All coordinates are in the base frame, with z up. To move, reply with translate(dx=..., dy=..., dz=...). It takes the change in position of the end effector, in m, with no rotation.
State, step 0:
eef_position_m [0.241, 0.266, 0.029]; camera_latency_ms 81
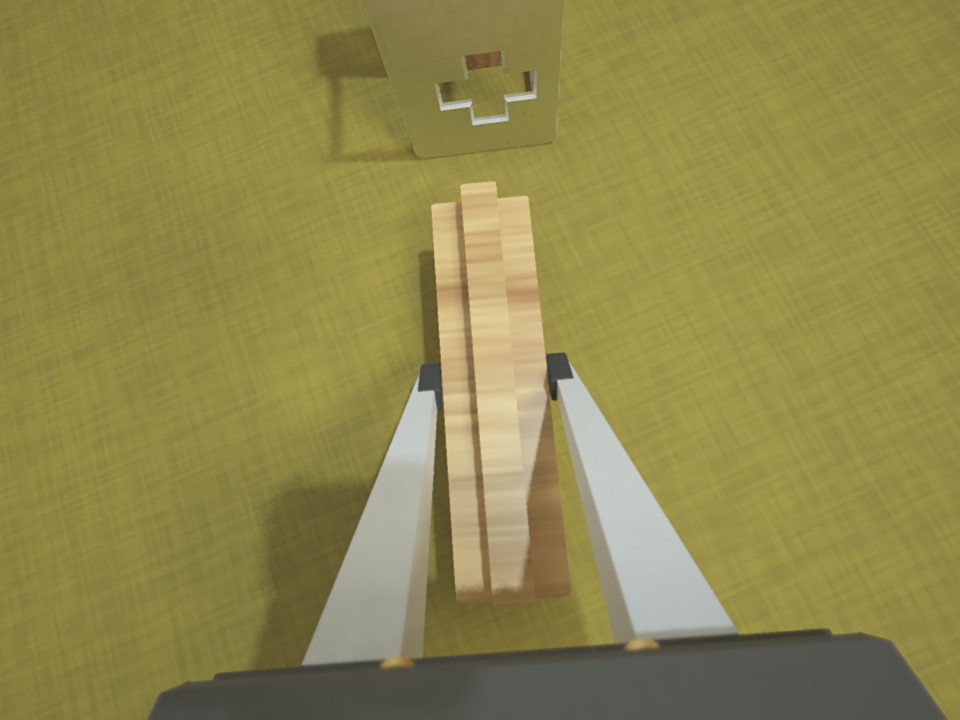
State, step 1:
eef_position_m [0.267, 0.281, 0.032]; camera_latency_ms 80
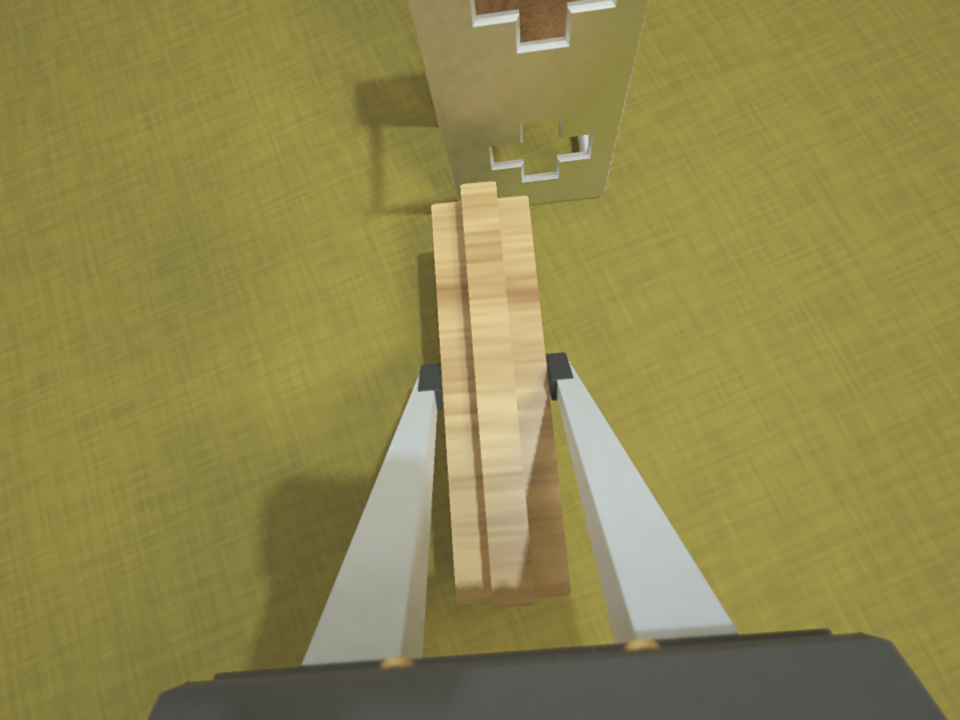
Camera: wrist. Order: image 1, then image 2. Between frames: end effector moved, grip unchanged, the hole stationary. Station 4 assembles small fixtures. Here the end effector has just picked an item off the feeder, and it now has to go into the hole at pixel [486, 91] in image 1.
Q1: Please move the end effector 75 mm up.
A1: translate(dx=0.000, dy=0.000, dz=0.075)

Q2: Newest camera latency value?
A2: 80 ms

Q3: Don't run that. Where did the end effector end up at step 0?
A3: [0.241, 0.266, 0.029]
